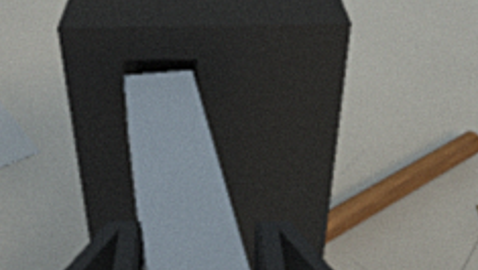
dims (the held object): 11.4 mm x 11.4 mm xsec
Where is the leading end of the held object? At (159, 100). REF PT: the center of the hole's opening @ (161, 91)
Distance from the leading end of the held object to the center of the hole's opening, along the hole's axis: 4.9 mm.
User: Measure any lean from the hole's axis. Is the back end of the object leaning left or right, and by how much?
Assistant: Right, 9°
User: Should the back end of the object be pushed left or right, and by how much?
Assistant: Left, 9°
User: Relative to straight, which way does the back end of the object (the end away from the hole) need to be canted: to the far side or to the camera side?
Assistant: Far side
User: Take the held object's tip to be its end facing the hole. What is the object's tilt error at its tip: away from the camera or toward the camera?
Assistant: The tip is off by 2° away from the camera.
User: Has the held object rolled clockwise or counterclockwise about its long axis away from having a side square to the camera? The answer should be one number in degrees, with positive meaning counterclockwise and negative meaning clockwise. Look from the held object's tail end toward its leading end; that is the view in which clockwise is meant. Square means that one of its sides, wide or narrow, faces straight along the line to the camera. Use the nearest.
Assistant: -7
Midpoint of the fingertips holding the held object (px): (199, 239)
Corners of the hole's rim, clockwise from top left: (122, 61), (196, 60), (197, 119), (128, 120)
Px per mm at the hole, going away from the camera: 4.6
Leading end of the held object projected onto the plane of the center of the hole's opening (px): (160, 84)
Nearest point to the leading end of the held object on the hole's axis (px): (159, 106)
